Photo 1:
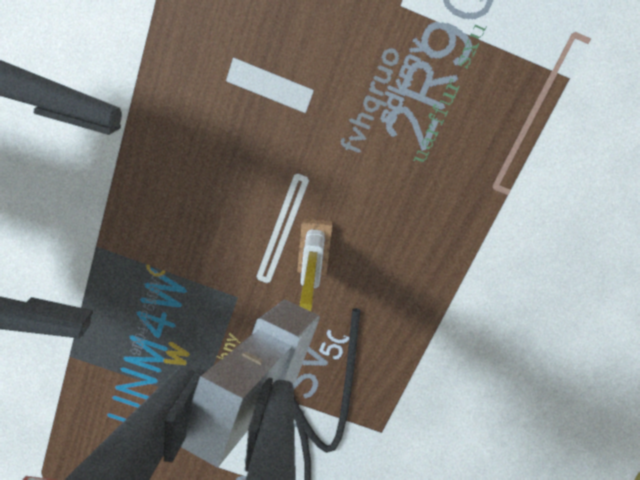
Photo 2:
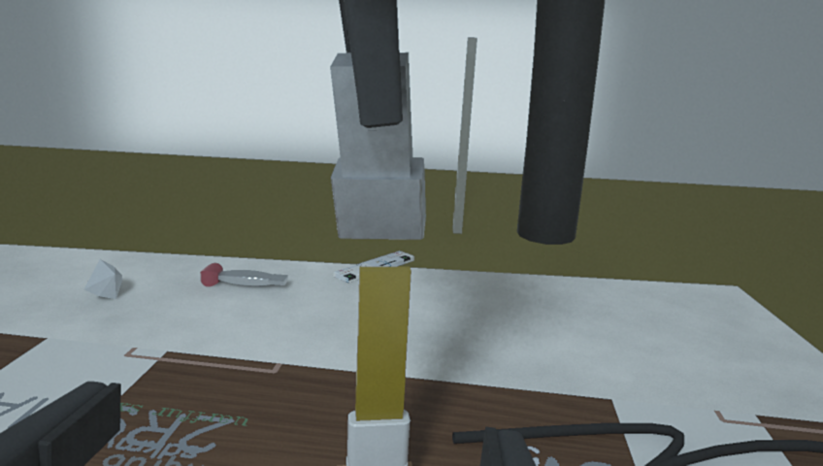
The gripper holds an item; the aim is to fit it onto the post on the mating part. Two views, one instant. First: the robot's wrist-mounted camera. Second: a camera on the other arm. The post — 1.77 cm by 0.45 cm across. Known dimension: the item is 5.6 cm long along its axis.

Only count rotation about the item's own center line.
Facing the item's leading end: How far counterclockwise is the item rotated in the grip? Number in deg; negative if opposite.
14
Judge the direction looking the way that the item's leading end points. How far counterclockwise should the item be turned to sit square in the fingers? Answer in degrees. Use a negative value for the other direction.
14
